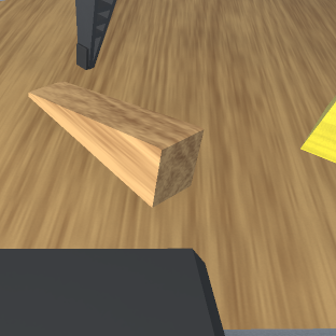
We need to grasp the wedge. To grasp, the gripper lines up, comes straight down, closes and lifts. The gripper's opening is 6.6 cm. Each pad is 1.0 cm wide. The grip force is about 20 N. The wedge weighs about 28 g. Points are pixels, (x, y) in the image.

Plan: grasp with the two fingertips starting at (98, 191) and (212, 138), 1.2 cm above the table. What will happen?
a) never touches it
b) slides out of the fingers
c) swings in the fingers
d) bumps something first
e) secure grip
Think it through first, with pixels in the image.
Way in: clear.
The fingers overlap it by 1.9 cm from their tips.
Width at the pads: 2.3 cm
Once gripped, the pads press on it head-on.
Weight: about 28 g
Center of mass: (118, 132), 2.9 cm horizontally from the middle of where it's gripped
The pads can hold that.
Answer: e
